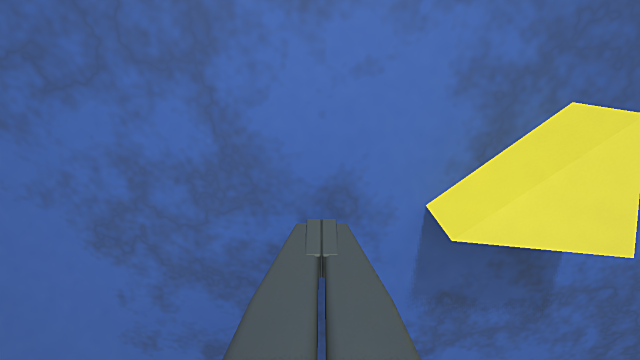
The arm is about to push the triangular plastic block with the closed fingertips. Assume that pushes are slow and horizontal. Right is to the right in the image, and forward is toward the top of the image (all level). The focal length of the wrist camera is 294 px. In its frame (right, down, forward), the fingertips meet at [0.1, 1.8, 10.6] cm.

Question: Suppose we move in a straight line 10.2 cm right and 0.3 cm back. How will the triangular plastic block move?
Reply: It slides along with almost no turn.
